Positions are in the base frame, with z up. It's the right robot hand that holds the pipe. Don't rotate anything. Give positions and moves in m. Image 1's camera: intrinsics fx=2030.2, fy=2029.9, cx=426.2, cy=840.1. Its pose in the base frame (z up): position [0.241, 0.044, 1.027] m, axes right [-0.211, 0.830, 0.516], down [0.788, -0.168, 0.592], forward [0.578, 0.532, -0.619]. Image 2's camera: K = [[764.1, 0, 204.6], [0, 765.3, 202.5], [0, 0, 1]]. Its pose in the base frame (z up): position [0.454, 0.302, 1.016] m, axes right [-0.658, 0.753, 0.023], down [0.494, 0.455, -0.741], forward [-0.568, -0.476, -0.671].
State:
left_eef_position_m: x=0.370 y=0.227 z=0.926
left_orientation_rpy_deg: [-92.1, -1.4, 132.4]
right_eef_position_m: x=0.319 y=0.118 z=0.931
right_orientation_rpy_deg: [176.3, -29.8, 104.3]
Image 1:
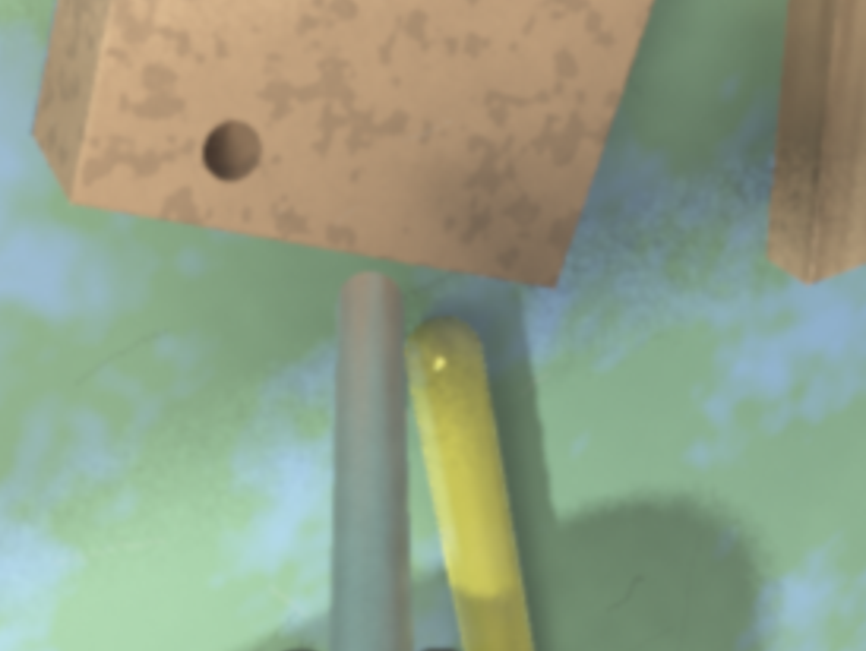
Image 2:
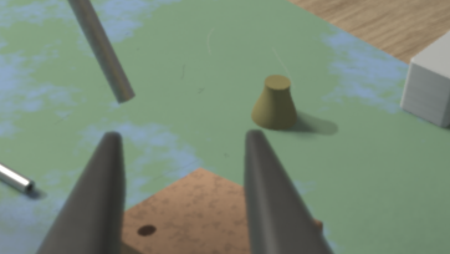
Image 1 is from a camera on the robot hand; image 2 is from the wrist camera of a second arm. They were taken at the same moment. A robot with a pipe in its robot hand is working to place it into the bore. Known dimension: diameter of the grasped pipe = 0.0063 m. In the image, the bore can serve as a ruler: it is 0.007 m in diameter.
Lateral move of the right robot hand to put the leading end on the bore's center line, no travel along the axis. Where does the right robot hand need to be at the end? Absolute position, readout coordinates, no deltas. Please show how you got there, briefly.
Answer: Now at x=0.319 y=0.118 z=0.931
Move by x=0.003 y=0.000 z=0.000
x: 0.319 + 0.003 = 0.322
y: 0.118 + 0.000 = 0.118
z: 0.931 + 0.000 = 0.931
Answer: x=0.322 y=0.118 z=0.931
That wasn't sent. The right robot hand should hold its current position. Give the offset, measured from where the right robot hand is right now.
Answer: x=0.000 y=0.000 z=0.000
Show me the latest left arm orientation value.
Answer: [-92.1, -1.4, 132.4]
